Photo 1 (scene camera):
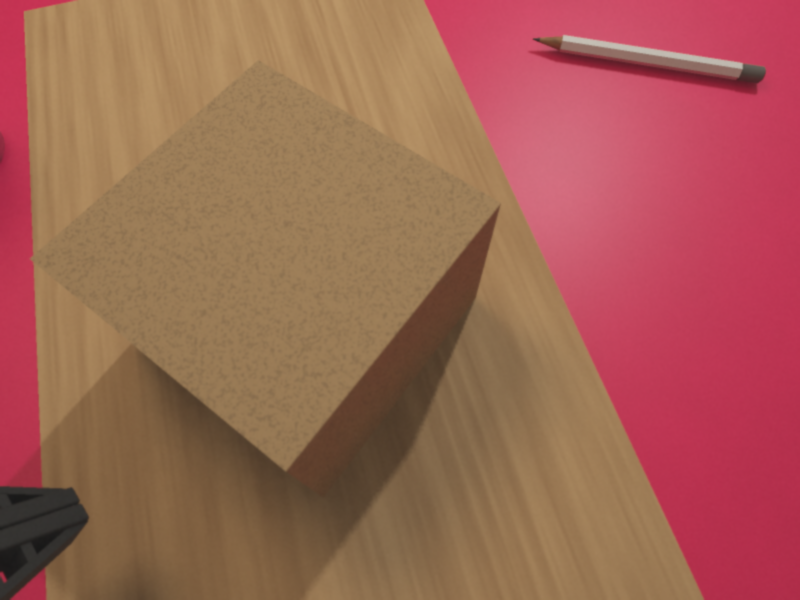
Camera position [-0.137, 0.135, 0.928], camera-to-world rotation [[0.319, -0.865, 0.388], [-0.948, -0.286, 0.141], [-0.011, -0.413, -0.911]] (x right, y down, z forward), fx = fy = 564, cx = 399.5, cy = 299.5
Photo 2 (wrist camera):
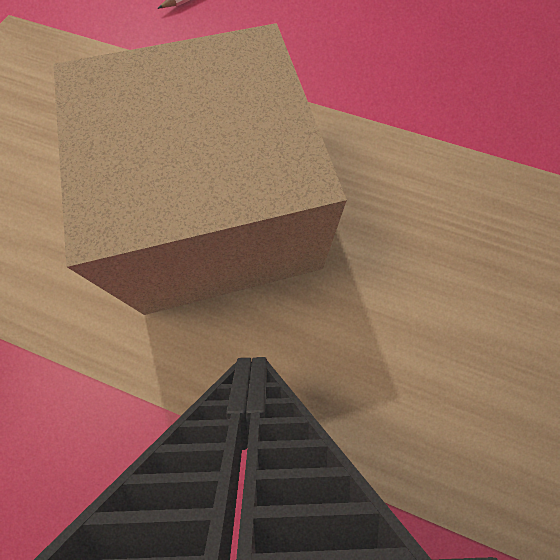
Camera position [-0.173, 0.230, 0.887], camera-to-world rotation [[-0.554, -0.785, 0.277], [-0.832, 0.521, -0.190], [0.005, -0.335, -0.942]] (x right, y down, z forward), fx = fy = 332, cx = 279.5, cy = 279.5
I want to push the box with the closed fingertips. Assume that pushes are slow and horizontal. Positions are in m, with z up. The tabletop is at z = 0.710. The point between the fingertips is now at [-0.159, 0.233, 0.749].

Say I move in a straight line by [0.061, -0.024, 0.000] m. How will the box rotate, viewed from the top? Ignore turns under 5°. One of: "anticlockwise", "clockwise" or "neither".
neither
